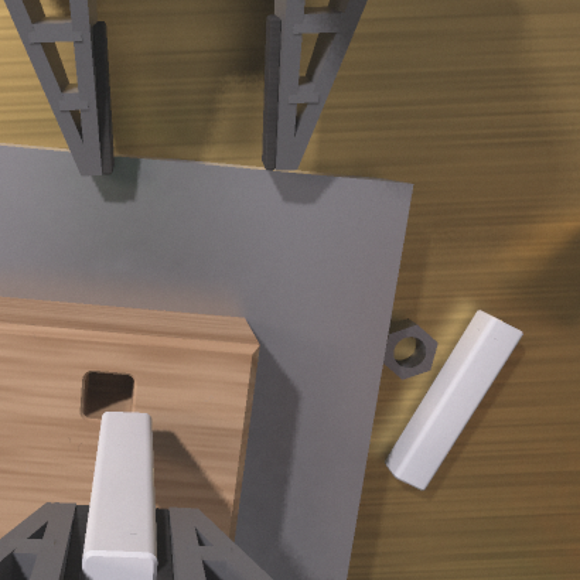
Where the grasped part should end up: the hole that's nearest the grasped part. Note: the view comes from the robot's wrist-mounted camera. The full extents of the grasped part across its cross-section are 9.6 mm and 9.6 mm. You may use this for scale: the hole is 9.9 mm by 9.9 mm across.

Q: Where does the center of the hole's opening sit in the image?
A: (108, 397)

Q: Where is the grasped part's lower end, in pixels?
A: (126, 434)

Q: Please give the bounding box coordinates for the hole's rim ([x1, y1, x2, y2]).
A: [82, 372, 135, 422]

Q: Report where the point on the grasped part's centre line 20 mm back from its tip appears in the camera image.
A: (123, 483)

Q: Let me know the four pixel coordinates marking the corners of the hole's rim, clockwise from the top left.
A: (85, 372), (135, 376), (130, 422), (82, 418)

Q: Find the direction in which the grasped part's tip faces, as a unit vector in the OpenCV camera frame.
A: [-0.01, -0.22, 0.98]

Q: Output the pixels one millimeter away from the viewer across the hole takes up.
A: 4.7

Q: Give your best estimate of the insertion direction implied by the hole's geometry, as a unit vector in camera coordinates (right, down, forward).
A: [-0.01, -0.22, 0.98]

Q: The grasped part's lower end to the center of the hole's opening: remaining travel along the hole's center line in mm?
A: 7.7 mm

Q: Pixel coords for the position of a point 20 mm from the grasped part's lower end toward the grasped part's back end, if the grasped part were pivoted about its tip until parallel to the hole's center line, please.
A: (123, 483)

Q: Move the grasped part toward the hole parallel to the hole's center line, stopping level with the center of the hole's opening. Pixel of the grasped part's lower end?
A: (126, 419)

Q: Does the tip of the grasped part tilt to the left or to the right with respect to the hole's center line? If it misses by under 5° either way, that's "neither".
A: neither

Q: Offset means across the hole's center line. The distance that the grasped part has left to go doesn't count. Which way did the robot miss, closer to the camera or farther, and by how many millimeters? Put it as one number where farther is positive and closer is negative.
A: +4.2 mm
